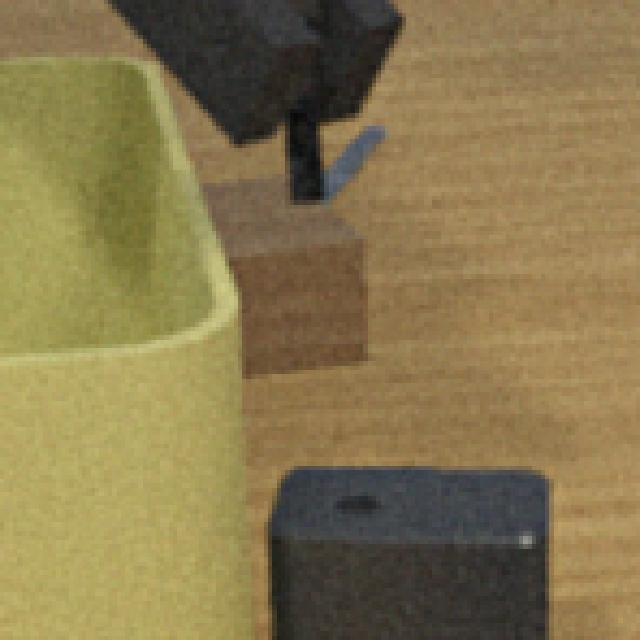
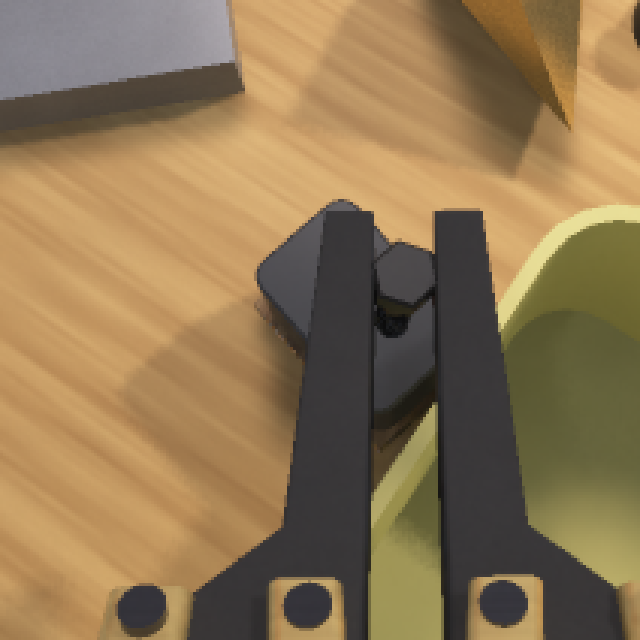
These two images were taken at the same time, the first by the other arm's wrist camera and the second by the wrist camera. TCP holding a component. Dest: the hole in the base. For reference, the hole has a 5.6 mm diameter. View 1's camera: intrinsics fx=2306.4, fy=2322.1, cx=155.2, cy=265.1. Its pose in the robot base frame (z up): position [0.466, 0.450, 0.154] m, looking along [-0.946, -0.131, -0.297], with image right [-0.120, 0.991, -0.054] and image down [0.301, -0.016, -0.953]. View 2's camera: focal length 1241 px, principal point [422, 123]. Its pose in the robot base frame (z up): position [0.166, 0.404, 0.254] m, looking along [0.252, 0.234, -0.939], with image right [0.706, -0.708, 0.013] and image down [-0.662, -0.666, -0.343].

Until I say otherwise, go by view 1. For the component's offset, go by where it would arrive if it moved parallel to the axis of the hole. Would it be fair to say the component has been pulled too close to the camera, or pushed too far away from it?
pushed
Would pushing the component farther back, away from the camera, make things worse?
Yes
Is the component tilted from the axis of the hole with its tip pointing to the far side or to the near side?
far side
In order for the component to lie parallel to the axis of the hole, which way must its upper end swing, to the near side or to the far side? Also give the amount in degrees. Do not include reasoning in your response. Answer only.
far side, 2.7 deg
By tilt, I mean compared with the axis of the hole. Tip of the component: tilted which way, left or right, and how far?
3.0° to the right
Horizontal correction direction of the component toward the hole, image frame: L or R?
R
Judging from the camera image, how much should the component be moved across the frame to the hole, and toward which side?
4.9 mm toward the right
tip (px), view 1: [308, 199]
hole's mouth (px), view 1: [357, 504]
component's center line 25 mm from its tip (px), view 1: [290, 3]
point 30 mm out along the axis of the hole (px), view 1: [351, 279]
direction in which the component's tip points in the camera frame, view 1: [0.11, 0.93, 0.34]
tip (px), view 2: [391, 318]
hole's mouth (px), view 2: [392, 322]
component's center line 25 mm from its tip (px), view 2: [403, 280]
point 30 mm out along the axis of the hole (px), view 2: [390, 284]
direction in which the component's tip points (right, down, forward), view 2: [-0.08, 0.34, 0.94]
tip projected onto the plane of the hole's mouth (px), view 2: [394, 362]
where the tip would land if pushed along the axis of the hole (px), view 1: [318, 490]
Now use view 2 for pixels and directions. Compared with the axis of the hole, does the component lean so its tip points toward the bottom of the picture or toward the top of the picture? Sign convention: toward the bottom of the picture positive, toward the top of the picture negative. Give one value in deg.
0.1
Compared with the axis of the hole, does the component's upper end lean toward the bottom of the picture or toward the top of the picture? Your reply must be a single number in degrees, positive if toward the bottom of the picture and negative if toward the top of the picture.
-0.1
